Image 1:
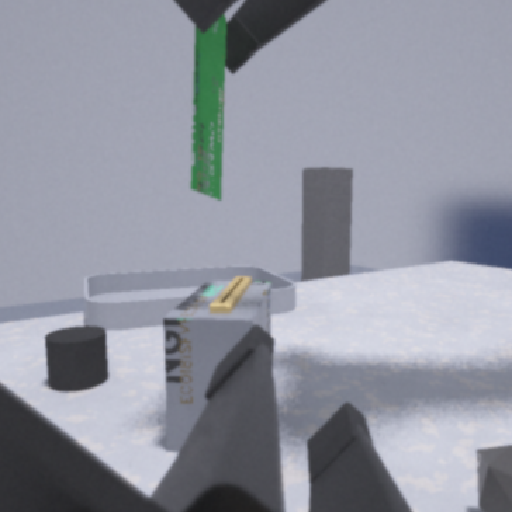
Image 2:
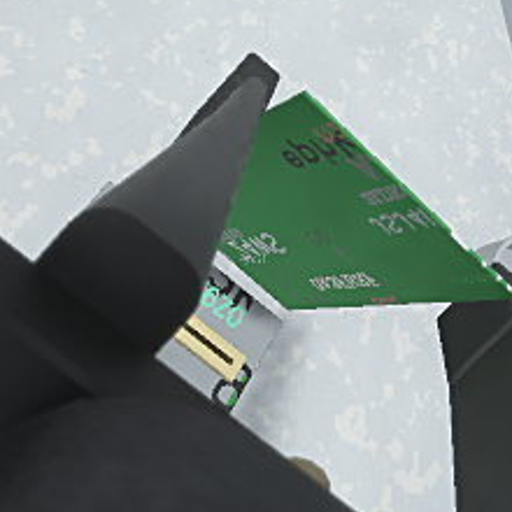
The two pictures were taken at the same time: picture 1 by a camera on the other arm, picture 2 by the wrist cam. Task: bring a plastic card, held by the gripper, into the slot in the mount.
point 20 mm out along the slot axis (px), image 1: [232, 245]
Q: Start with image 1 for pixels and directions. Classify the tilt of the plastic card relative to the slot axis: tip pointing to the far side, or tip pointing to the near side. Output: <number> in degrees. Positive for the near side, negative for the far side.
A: 5
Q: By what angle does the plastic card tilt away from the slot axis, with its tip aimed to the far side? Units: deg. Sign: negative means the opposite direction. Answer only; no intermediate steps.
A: -5
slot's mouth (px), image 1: [233, 288]
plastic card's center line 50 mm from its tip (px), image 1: [211, 77]
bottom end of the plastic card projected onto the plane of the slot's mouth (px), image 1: [209, 290]
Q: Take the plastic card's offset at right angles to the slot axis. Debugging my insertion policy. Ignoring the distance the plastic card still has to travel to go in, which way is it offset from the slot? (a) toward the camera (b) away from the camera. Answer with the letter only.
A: a
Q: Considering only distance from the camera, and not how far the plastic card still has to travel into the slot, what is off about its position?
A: It is too close to the camera
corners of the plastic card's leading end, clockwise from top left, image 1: [191, 189], [194, 189], [220, 200], [218, 200]
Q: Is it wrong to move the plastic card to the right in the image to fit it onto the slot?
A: No
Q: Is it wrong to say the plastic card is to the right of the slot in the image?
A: Yes
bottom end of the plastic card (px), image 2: [215, 245]
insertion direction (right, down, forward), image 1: [-0.01, 0.99, 0.16]
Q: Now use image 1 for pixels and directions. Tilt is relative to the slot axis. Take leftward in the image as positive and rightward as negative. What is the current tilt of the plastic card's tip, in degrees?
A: 3°
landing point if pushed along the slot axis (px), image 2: [169, 269]
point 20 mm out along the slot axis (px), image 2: [183, 300]
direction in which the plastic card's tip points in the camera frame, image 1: [-0.04, 1.00, 0.06]
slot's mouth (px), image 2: [162, 308]
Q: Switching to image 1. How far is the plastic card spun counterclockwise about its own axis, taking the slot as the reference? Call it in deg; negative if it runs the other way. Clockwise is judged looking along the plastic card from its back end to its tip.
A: 0
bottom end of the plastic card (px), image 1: [207, 195]
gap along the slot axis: 41.9 mm
